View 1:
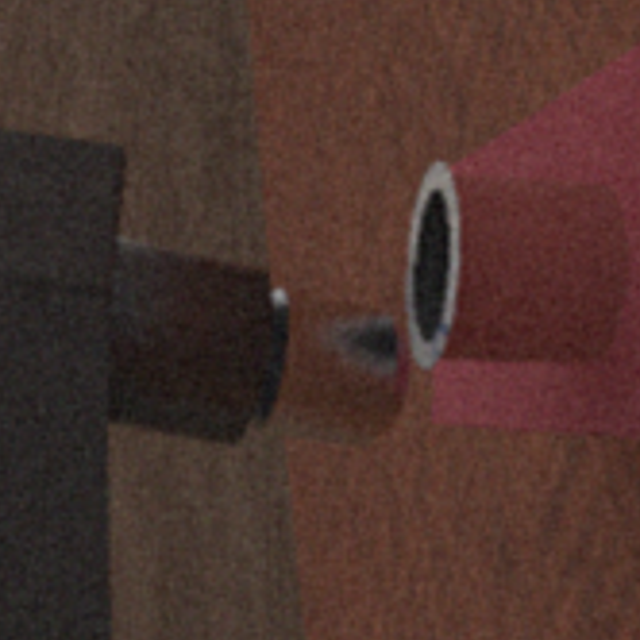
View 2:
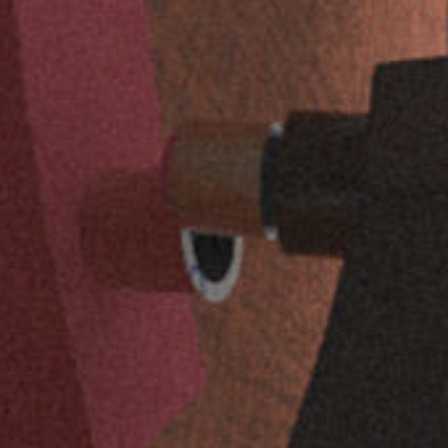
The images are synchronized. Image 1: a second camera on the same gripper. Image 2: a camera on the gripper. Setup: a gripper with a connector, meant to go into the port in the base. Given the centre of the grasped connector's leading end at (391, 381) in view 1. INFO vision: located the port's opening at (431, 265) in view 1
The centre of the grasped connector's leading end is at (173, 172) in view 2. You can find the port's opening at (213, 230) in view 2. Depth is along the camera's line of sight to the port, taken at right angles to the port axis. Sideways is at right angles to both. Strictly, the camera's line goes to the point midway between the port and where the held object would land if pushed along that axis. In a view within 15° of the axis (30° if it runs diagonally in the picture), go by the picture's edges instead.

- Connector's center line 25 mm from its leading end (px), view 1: (125, 333)
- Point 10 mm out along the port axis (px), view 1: (317, 257)
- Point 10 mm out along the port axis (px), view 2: (288, 230)
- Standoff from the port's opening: 1 mm
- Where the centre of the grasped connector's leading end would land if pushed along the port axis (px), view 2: (166, 172)
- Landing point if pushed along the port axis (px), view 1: (400, 381)
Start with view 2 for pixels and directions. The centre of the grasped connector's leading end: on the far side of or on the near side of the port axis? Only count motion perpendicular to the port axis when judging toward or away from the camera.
Near side
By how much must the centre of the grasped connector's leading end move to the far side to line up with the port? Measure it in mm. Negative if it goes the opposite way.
+12
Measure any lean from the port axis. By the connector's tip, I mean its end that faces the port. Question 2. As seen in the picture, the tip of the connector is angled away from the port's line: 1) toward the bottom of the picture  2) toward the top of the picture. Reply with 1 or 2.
2
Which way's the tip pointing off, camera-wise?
Toward the camera.
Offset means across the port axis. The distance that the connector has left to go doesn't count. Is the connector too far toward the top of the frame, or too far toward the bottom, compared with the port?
Too far toward the top
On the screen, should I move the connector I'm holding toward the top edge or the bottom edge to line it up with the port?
bottom
